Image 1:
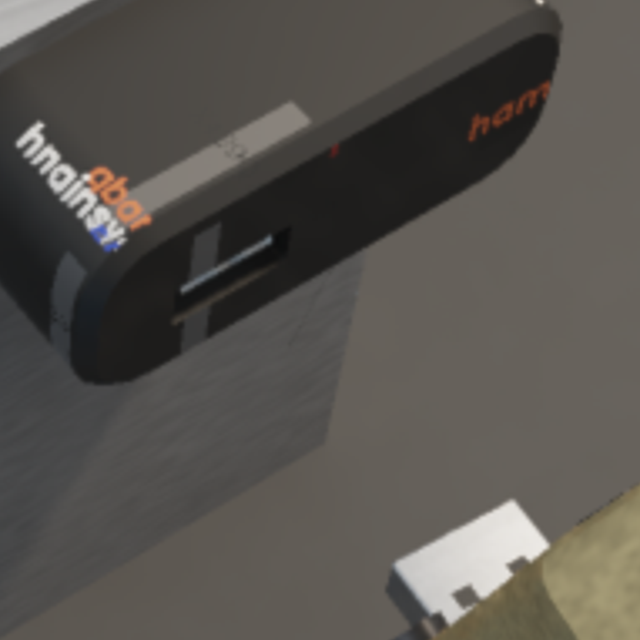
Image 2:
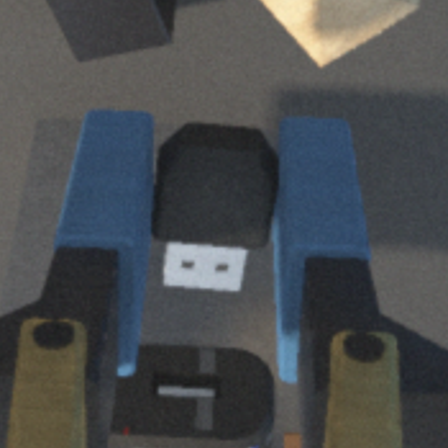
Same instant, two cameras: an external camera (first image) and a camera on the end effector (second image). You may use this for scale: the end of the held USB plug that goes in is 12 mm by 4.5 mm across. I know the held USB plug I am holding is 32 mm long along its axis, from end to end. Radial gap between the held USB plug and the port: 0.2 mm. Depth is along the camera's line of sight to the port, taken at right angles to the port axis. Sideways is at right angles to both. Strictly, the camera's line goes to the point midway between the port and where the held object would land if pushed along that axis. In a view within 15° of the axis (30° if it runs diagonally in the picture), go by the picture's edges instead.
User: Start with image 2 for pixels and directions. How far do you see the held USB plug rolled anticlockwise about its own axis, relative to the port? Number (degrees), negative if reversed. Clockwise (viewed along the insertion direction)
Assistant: +1
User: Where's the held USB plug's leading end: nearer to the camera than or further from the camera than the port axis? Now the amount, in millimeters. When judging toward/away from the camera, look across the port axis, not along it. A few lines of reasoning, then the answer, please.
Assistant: Image 2: tip at (202, 277), port at (186, 384)
Image 1: tip at (448, 544), port at (231, 275)
Let g be the gap along the axis, d the offset away from image 2's camera, and s the offset to the right in image 2
s ≈ 2.1 mm
In image 2 it looks 16.3 mm out along the axis: 0.54 g + 0.84 d - 0.01 s = 16.3
In image 1 it looks 27.7 mm out along the axis: 0.89 g + 0.4 d - 0.2 s = 27.7
Solving: g = 32.2 mm, d = -1.2 mm
Answer: 1.2 mm nearer
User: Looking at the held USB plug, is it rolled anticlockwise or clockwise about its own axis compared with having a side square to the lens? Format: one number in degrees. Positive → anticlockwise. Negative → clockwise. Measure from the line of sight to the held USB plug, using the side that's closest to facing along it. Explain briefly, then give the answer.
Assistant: Across its tip, its midline runs from (163, 273) to (240, 280)
Square to the camera, that would run from (164, 271) to (239, 283)
So it's rolled about 5° anticlockwise
Answer: +5
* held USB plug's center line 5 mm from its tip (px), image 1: (483, 590)
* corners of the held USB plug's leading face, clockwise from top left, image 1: (390, 562), (513, 497), (503, 527), (383, 591)
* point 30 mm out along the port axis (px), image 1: (451, 521)
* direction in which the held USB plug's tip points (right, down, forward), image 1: [-0.52, -0.78, 0.34]
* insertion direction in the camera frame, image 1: [-0.58, -0.75, 0.32]
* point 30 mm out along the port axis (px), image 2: (188, 278)
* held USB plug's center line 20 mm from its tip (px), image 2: (214, 193)
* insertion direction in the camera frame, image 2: [-0.02, 0.73, 0.68]
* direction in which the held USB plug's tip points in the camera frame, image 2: [-0.09, 0.72, 0.68]
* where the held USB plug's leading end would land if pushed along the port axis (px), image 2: (198, 390)
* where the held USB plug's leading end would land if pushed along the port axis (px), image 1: (212, 279)
